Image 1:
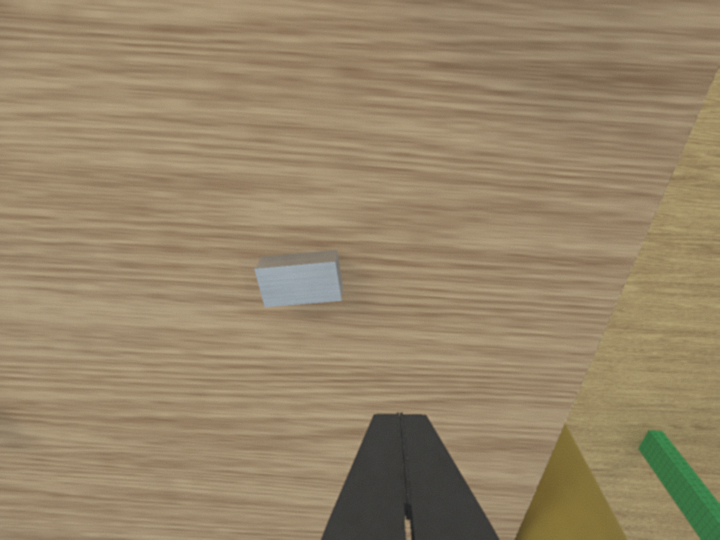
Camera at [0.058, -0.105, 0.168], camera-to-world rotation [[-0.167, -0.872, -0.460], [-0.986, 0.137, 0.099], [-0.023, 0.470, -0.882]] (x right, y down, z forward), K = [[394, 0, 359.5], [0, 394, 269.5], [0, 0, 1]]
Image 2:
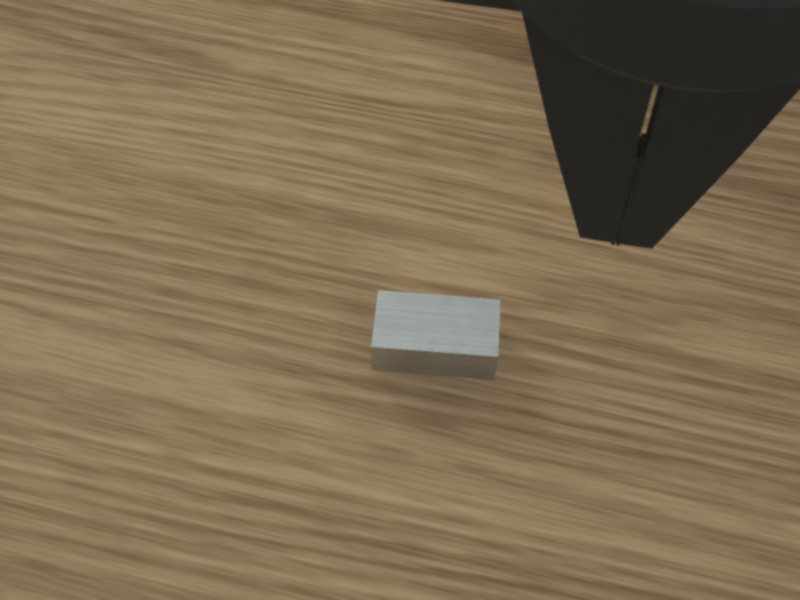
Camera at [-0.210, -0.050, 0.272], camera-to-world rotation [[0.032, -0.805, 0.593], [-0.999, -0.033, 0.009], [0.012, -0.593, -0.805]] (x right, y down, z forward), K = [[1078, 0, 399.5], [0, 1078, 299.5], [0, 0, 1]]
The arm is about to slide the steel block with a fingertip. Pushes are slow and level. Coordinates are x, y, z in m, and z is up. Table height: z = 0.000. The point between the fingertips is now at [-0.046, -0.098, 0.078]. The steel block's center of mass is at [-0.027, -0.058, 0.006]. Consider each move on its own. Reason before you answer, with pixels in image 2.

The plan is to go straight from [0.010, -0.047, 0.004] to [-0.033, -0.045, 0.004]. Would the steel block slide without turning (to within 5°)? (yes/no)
Center of mass: [436, 335]
Path: [403, 241] to [391, 353]
Looking along the push, its line passes 0.013 m right of the center of mass.
Pushing on the right turns it counterclockwise.
Answer: no

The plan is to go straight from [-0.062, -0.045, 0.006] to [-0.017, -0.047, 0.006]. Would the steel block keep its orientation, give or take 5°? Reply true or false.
Center of mass: [436, 335]
Path: [386, 436] to [399, 307]
Looking along the push, its line passes 0.012 m left of the center of mass.
Pushing on the left turns it clockwise.
Answer: false

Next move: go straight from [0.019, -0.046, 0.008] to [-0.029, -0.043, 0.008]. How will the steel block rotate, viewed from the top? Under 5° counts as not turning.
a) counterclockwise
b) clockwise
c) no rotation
Center of mass: [436, 335]
Path: [399, 212] to [385, 336]
Looking along the push, its line passes 0.015 m right of the center of mass.
Pushing on the right turns it counterclockwise.
Answer: a

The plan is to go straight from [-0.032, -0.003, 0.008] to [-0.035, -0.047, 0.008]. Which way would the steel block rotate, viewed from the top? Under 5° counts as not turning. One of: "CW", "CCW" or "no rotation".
Center of mass: [436, 335]
Path: [247, 340] to [399, 351]
Looking along the push, its line passes 0.008 m right of the center of mass.
Pushing on the right turns it counterclockwise.
Answer: CCW

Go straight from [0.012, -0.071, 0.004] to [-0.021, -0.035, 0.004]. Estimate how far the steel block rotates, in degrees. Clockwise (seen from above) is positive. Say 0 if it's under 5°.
Center of mass: [436, 335]
Path: [475, 240] to [360, 320]
Looking along the push, its line passes 0.020 m right of the center of mass.
Pushing on the right turns it counterclockwise.
Answer: -26
